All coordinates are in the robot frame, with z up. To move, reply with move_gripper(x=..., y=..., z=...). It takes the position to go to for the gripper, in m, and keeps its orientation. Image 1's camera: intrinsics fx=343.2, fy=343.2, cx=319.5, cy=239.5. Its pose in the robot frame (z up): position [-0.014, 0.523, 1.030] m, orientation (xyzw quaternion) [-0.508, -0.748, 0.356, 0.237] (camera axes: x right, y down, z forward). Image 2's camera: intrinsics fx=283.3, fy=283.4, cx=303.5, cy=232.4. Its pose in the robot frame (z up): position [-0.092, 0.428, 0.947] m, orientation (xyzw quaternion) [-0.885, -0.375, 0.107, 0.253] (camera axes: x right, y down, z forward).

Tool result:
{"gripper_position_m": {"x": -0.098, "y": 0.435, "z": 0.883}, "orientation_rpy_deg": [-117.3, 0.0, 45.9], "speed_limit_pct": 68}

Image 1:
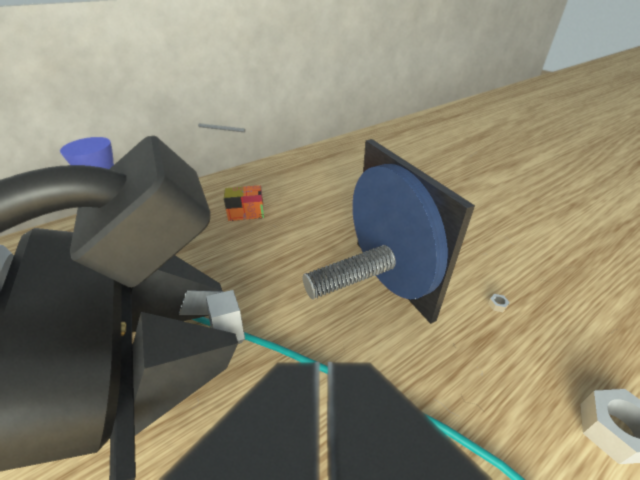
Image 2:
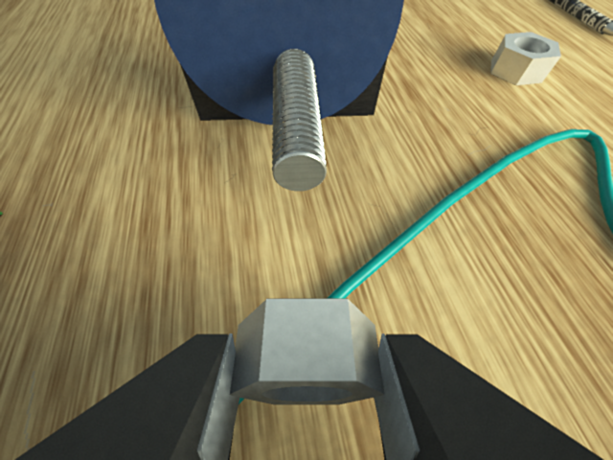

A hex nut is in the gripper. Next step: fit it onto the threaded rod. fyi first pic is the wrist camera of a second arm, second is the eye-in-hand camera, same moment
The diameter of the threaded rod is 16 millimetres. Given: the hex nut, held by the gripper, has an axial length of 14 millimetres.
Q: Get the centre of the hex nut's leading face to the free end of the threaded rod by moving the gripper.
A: move_gripper(x=-0.129, y=0.462, z=0.886)

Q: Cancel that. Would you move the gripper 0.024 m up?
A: move_gripper(x=-0.098, y=0.435, z=0.907)

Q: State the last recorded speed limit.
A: 68%
